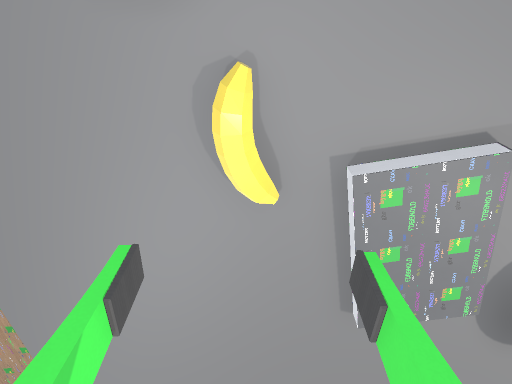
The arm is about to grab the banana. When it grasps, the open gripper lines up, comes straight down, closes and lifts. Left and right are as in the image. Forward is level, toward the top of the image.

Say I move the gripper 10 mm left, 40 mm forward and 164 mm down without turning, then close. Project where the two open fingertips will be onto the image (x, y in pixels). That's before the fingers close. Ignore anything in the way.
(189, 63) and (287, 67)

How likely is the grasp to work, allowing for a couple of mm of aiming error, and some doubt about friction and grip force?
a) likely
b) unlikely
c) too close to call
b

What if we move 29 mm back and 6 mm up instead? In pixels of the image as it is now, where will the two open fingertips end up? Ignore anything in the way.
(150, 334) and (345, 339)
